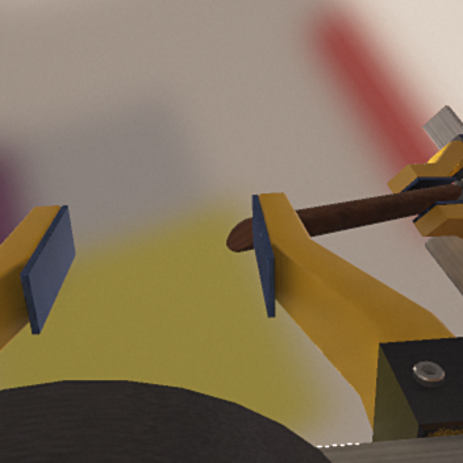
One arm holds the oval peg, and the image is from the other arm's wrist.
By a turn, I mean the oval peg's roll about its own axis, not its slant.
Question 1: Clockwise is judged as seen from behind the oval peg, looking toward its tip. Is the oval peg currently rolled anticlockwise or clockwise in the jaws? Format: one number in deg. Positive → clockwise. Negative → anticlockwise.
-15

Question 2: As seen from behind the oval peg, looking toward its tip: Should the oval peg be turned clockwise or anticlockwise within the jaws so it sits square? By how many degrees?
Clockwise, 15 degrees
